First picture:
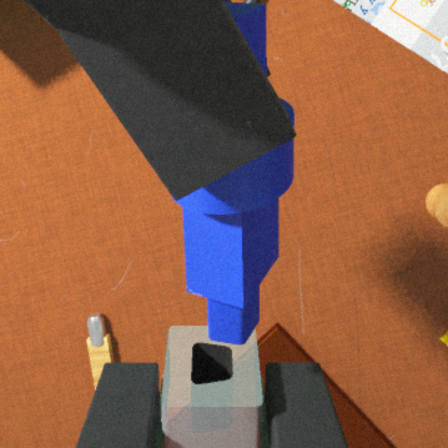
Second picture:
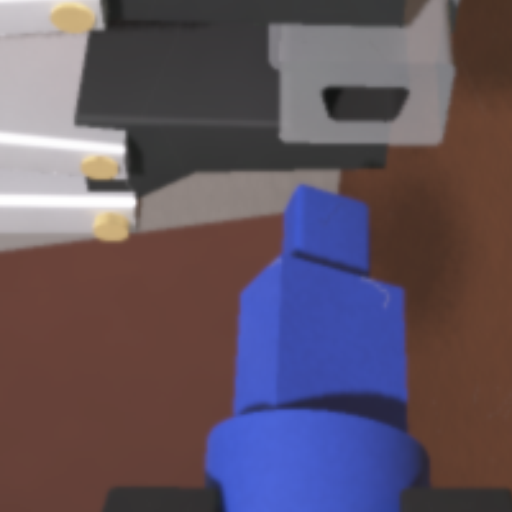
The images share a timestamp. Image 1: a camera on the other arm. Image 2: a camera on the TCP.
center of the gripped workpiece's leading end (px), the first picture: [236, 327]
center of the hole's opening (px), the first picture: [212, 362]
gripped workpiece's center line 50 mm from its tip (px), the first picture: [228, 14]
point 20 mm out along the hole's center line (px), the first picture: [212, 258]
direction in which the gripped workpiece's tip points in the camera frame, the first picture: [0.03, 0.96, 0.29]
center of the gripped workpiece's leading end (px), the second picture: [322, 206]
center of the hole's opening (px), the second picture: [364, 104]
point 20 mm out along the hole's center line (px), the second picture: [369, 272]
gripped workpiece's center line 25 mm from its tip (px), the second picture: [319, 442]
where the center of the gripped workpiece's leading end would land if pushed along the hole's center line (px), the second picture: [322, 122]
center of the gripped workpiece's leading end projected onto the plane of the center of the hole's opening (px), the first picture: [235, 382]

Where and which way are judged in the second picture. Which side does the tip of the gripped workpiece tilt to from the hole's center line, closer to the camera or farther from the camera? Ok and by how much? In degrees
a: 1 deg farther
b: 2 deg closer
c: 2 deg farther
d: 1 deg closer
c

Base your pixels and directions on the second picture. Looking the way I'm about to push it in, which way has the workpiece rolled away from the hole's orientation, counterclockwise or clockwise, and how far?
Clockwise, 27°.

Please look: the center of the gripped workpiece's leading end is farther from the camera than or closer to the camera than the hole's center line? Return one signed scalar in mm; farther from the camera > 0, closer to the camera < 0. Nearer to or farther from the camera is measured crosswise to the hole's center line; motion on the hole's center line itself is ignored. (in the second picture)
+3.5

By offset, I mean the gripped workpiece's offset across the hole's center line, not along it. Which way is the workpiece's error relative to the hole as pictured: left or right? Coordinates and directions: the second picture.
Left

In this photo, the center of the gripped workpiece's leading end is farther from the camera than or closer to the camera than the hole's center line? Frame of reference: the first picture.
closer

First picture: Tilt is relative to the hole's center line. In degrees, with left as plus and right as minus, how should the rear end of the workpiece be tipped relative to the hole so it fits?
-2°
